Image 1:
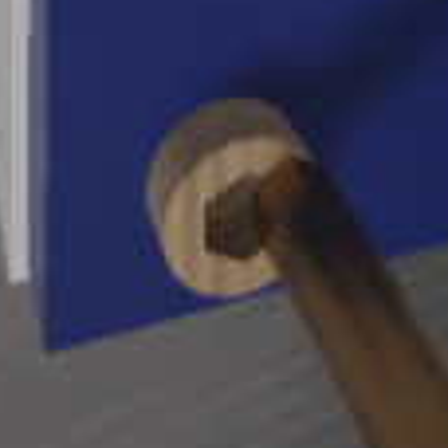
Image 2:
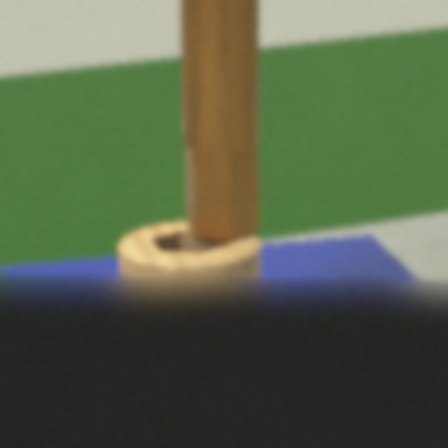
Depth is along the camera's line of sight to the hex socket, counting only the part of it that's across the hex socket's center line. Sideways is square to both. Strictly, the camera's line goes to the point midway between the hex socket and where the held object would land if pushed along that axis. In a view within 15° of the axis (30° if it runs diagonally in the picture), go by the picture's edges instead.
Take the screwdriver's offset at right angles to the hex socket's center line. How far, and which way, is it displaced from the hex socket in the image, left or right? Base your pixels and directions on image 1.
4.1 mm right
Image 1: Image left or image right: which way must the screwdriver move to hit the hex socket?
Image left
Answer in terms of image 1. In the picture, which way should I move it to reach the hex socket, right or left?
left
